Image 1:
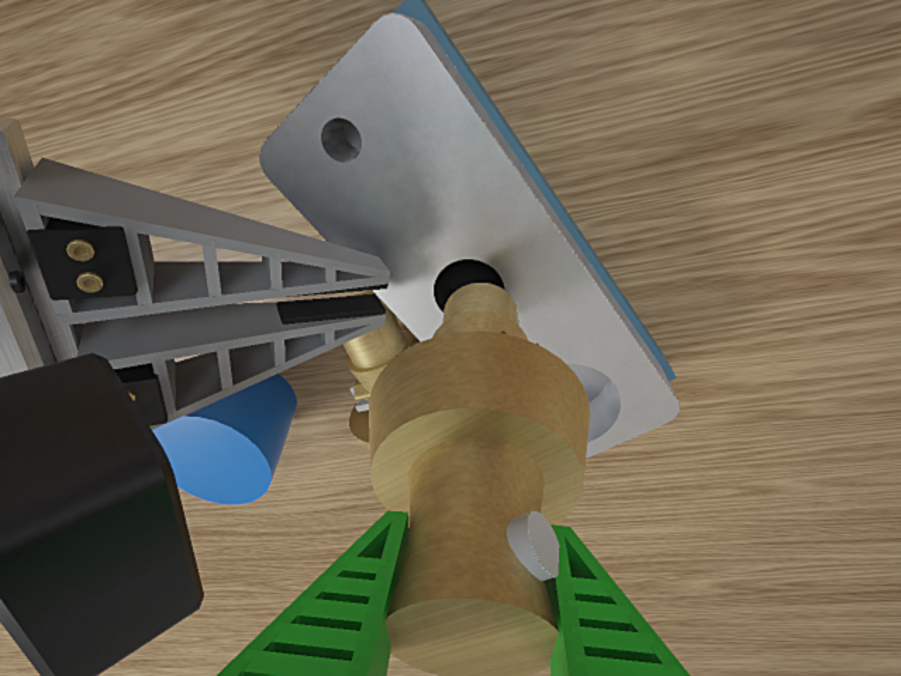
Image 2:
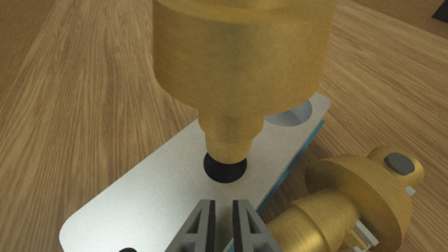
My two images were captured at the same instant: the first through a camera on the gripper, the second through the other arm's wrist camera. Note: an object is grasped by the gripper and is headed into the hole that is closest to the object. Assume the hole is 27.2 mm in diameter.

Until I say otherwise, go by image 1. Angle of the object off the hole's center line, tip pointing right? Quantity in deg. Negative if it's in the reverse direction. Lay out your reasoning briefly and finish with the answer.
Tip at [480, 313]
50 mm back along its center line: [477, 410]
If it were straight, that would be at [472, 402]
The difference has a component of 5.8 px right
At about 3.7 px/mm, that's 5.8 / 3.7 = 1.6 mm
Its rear end leans asin(1.6 / 50) = 2° that way, so its tip points left
Answer: -2
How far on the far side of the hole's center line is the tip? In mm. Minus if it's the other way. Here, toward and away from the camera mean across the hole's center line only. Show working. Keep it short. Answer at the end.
Image 1: tip at [480, 313], hole at [468, 292]
Image 2: tip at [228, 145], hole at [225, 161]
Let g be the gap along the axis, d the offset away from image 1's camera, and s the offset to the right in image 1
s ≈ 5.2 mm
In image 1 it looks 6.8 mm out along the axis: 0.44 g + 0.9 d - 0.03 s = 6.8
In image 2 it looks 1.9 mm across the axis (right is positive): 1.0 d - 0.08 s = 1.9
Solving: g = 11.1 mm, d = 2.3 mm
Answer: +2.3
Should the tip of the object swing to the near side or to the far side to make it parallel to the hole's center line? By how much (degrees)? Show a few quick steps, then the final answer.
If it were straight, the object would be seen about 29° from end-on
It's seen about 32° from end-on
Its rear end leans 32 - 29 = 3° to the far side, so its tip points to the near side
Answer: Far side, 3°
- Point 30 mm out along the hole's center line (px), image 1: [463, 333]
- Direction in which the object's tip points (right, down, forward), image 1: [0.07, -0.57, 0.82]
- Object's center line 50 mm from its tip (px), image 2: [235, 70]
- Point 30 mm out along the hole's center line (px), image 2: [224, 133]
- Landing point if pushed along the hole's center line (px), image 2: [228, 154]
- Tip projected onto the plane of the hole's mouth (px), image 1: [481, 299]
